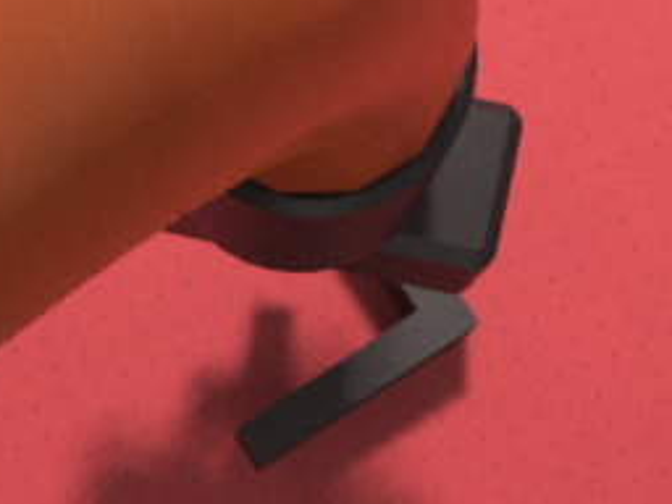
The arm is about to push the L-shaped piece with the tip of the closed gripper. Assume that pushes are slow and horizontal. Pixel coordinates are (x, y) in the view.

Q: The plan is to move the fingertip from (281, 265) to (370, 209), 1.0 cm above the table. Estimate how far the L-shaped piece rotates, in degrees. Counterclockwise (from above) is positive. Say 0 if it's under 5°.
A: -20
